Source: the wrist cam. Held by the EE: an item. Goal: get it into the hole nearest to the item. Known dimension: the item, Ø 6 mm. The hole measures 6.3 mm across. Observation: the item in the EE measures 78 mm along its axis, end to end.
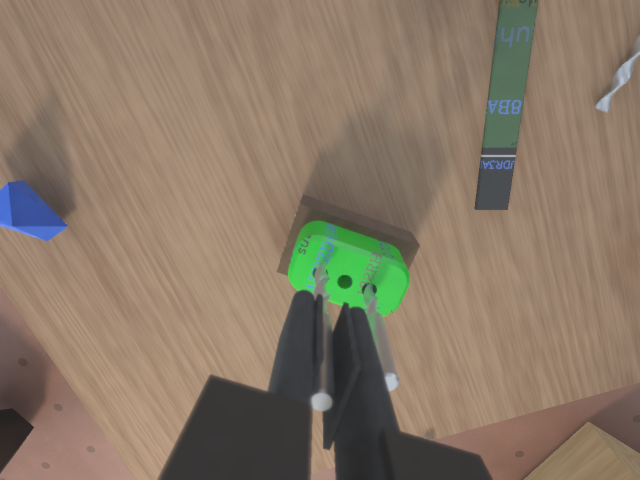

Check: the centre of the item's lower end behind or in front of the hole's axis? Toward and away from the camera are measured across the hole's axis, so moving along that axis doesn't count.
In front
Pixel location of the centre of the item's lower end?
[322, 265]
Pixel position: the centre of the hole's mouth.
[320, 273]
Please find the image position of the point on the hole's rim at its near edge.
[320, 266]
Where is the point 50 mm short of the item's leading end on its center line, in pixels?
[321, 332]
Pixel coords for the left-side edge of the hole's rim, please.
[312, 273]
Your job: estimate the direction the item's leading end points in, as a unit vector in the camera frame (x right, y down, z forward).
[0.01, -0.32, 0.95]
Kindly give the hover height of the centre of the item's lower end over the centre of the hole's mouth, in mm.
0.2 mm
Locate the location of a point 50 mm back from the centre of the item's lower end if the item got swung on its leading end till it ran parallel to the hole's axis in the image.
[319, 332]
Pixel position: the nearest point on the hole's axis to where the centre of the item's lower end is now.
[320, 273]
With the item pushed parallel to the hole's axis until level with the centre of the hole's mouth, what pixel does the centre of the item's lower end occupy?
[322, 265]
